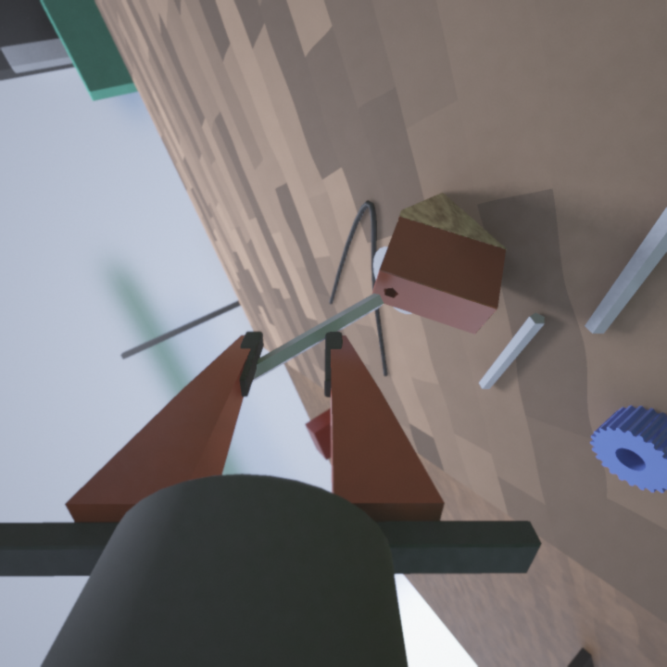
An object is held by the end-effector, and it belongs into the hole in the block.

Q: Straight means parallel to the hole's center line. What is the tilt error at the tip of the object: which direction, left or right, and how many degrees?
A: Right, 34°
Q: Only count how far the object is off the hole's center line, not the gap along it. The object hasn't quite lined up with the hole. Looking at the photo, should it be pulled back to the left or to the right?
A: It should be pulled back to the right.
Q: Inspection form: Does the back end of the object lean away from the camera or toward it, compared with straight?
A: The back end leans 2° toward the camera.
